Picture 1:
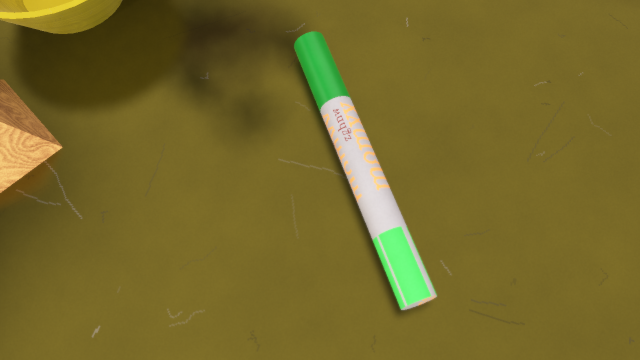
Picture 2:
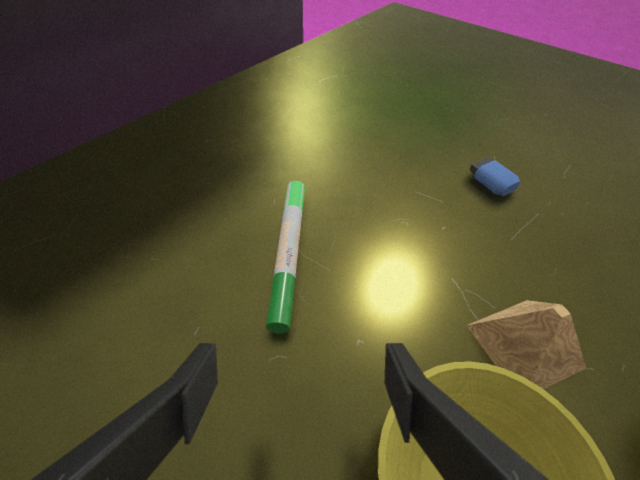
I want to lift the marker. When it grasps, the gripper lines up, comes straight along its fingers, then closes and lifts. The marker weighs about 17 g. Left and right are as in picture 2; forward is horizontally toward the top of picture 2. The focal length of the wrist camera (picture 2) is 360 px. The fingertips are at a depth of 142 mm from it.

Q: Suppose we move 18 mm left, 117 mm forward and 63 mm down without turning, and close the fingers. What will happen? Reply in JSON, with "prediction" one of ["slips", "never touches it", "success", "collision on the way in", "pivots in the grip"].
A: {"prediction": "never touches it"}

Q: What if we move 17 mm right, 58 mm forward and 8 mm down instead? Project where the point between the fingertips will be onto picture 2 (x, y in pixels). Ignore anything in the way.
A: [338, 258]

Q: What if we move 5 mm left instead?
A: [288, 363]

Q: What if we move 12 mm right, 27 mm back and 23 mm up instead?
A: [336, 422]

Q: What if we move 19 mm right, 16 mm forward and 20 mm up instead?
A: [352, 302]

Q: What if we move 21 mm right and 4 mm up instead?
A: [355, 359]

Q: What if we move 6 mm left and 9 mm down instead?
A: [287, 371]

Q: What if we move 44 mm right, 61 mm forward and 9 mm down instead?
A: [389, 255]

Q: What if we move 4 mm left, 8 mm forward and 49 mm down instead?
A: [295, 384]
